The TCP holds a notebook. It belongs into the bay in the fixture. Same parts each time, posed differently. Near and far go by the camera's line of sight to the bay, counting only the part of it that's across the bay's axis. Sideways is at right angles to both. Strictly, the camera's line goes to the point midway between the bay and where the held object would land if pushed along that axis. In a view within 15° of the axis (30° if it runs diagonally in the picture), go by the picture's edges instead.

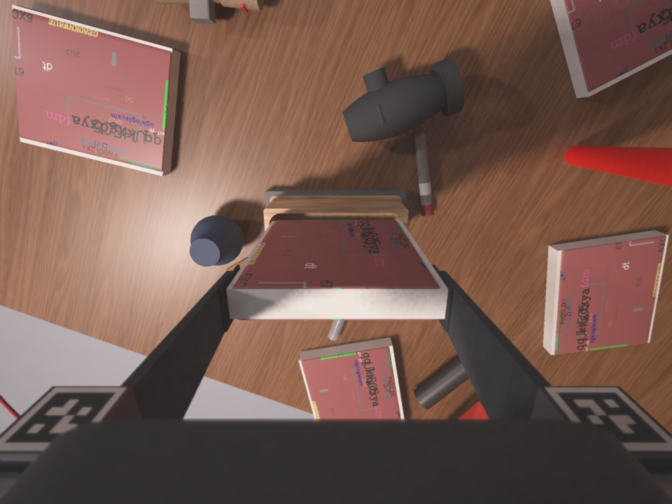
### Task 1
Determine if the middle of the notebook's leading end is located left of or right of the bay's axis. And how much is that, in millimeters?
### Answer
0.0 mm

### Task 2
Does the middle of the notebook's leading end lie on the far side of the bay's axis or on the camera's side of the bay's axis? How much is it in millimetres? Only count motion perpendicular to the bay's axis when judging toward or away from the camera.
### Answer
0.0 mm

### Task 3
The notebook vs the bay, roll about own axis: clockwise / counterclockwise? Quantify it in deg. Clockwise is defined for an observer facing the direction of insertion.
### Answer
0.0°

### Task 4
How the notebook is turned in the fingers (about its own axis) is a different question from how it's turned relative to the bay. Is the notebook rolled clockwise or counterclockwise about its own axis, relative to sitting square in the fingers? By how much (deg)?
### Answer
0.0°

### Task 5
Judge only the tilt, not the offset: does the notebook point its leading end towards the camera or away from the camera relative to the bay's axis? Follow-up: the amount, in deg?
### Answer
0.0°

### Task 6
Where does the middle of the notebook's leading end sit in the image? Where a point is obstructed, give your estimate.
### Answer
(335, 230)

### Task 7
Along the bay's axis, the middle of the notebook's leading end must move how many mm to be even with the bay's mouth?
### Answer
7.7 mm

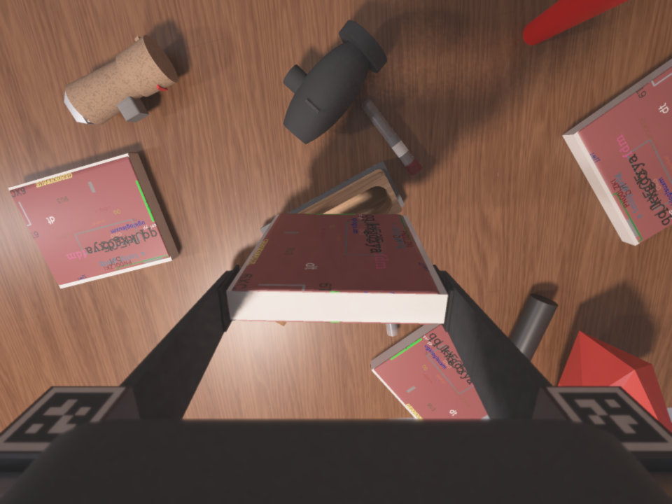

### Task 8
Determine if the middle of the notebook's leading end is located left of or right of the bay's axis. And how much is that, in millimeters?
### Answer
Right, 8.0 mm

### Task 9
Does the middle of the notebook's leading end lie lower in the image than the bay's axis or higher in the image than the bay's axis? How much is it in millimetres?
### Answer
Higher, 3.0 mm

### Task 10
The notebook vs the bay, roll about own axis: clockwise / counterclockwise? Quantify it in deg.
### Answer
Clockwise, 28.7°

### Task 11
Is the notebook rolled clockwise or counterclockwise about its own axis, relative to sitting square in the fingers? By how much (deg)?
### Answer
Counterclockwise, 0.2°

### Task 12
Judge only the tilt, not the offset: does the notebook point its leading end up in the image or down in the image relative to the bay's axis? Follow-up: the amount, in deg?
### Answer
Up, 6.5°

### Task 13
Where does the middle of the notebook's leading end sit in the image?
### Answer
(340, 224)

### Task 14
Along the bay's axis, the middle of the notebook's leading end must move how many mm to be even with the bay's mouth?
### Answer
Hard to tell when looking along the axis: probably 0 to 8 mm. A side view would help.

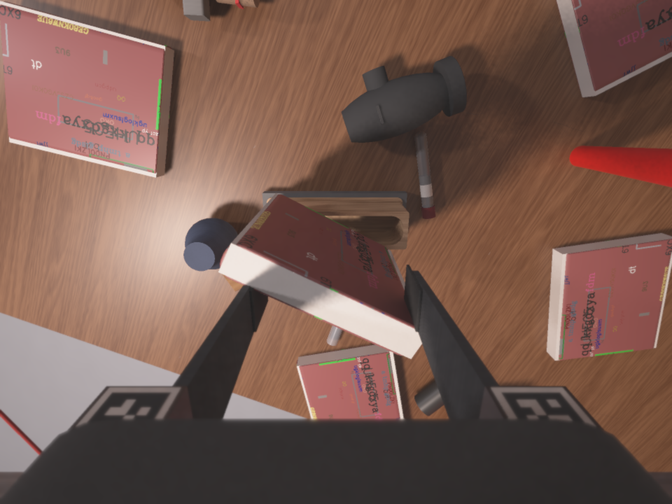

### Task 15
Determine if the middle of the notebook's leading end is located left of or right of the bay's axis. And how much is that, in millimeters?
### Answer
Left, 3.0 mm

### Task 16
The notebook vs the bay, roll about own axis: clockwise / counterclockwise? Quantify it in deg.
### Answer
Clockwise, 27.5°

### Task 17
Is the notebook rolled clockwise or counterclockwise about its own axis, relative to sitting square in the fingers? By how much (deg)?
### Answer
Clockwise, 27.5°

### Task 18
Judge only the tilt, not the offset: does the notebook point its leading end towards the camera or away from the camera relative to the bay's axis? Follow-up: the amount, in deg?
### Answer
0.0°

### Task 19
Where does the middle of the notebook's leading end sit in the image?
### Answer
(329, 230)

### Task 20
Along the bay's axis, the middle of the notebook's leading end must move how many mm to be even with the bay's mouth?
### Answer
0.2 mm

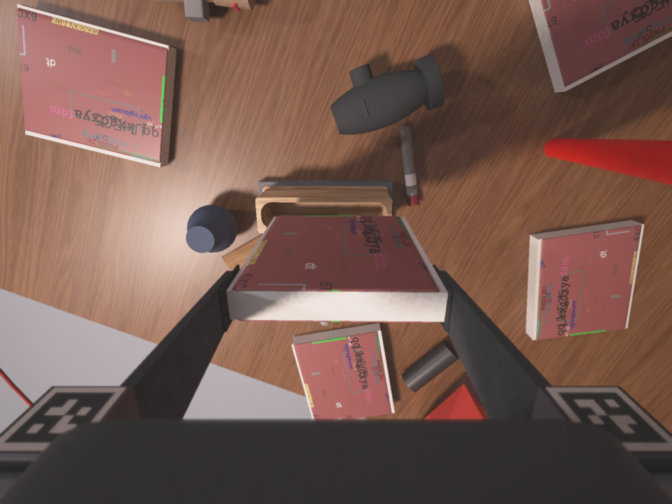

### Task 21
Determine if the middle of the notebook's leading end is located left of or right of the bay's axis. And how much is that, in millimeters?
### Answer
Right, 10.1 mm

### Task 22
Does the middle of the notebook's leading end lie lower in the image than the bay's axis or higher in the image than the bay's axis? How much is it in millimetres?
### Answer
Lower, 0.8 mm

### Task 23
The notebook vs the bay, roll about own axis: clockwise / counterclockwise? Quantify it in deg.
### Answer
0.0°

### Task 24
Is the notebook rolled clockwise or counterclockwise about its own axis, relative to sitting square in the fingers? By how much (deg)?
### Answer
0.0°

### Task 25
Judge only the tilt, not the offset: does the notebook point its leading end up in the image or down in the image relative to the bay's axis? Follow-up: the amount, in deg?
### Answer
Up, 1.6°

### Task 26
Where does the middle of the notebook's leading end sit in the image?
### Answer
(338, 226)

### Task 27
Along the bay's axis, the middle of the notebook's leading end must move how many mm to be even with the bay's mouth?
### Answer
Hard to tell when looking along the axis: probably 2 to 28 mm. A side view would help.

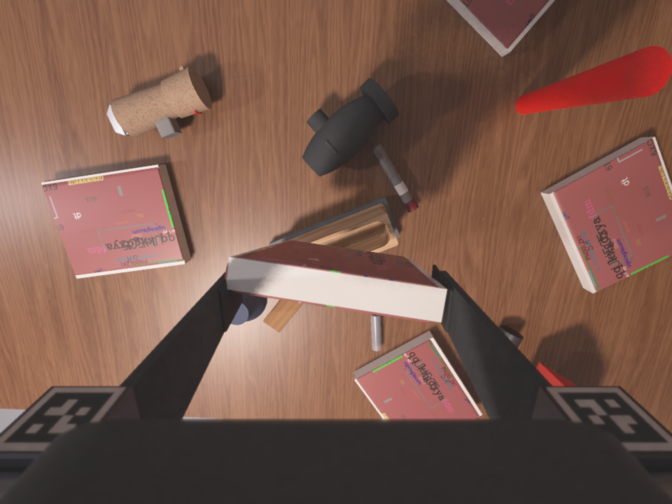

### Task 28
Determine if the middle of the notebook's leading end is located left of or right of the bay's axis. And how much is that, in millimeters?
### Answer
Right, 9.1 mm

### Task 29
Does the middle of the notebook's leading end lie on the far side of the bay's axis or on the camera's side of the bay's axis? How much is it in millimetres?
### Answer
Camera's side, 4.5 mm

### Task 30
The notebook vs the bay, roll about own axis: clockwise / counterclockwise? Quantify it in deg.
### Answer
Clockwise, 29.6°

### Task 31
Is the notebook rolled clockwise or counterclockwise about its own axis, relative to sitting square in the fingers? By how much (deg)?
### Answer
Clockwise, 7.8°

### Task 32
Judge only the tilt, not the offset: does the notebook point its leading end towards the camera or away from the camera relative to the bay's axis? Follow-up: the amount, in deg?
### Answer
Away, 10.4°

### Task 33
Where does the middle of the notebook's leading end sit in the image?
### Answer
(345, 259)

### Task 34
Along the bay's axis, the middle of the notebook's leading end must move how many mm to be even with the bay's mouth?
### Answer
Hard to tell from this far: probably 8 to 35 mm. A closer look would help.

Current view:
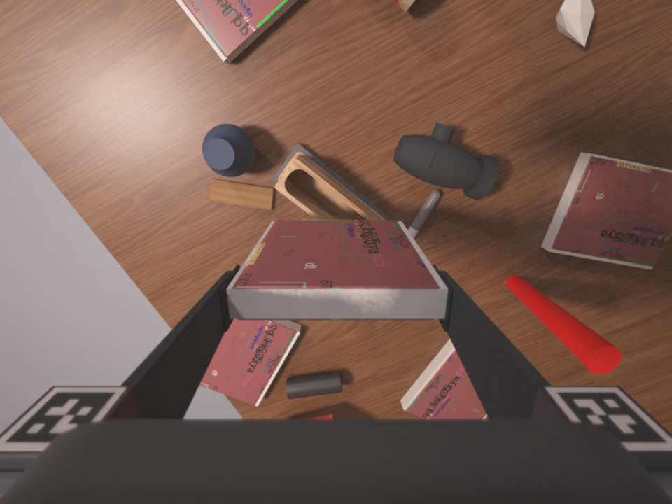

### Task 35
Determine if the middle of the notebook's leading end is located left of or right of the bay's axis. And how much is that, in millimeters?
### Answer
Left, 2.9 mm

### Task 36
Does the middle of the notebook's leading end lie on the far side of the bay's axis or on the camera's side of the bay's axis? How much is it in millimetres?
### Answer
Far side, 3.0 mm

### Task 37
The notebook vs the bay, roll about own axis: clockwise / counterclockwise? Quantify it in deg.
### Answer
Counterclockwise, 38.8°

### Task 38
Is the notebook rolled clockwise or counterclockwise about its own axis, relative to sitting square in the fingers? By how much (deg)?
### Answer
0.0°

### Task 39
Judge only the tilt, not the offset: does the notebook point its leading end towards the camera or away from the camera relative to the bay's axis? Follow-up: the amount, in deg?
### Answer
Away, 0.9°

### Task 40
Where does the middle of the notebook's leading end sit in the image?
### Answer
(335, 230)

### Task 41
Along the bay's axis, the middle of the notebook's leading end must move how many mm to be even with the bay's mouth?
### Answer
Hard to tell when looking along the axis: probably 7 to 34 mm. A side view would help.

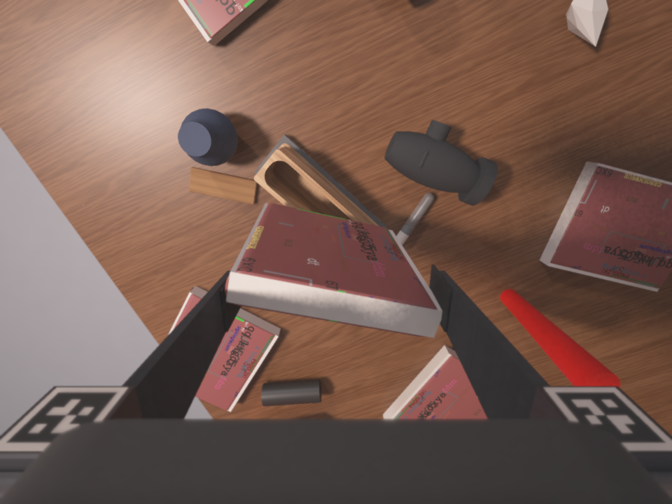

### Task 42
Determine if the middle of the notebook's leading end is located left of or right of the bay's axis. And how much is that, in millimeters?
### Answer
Right, 4.7 mm

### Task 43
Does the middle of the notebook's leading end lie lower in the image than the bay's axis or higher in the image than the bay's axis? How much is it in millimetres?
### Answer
Lower, 6.3 mm

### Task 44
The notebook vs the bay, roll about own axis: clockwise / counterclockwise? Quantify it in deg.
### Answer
Counterclockwise, 28.2°

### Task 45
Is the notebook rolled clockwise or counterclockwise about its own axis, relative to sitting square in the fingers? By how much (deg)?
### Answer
Clockwise, 13.6°

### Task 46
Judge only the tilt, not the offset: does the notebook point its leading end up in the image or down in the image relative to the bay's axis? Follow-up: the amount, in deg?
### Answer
Up, 2.4°

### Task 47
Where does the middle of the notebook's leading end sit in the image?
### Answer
(327, 226)

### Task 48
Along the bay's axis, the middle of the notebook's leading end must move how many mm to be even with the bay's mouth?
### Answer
Hard to tell when looking along the axis: probably 0 to 17 mm. A side view would help.

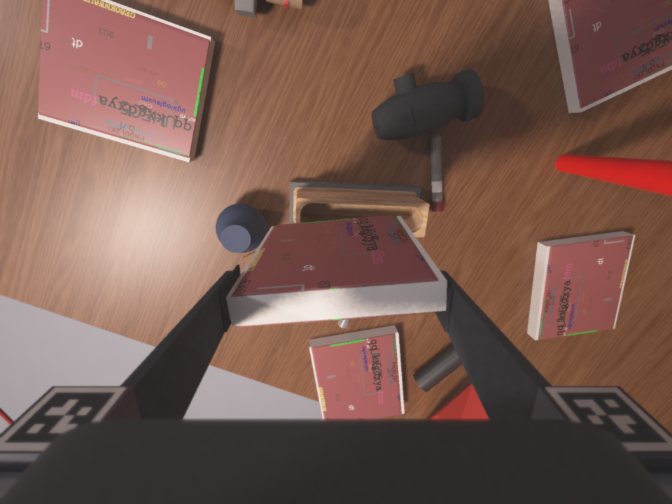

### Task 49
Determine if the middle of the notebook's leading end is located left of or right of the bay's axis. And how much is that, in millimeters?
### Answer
Left, 20.3 mm

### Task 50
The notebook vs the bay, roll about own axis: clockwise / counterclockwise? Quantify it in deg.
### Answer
Counterclockwise, 8.3°

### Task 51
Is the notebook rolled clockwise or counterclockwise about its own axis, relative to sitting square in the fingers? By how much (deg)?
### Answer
Counterclockwise, 4.9°

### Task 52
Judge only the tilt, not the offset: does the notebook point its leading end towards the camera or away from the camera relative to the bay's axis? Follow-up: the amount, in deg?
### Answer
Away, 2.8°

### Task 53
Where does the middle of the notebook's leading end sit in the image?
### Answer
(335, 230)

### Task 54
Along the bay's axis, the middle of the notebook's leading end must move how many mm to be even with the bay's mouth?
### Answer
23.2 mm
